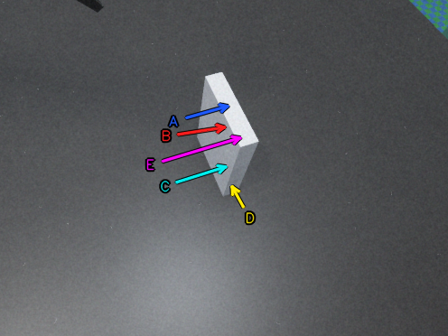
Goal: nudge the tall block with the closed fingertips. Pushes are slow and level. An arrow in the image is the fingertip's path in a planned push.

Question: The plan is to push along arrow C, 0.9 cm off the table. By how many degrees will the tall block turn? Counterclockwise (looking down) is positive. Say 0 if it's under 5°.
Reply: 23
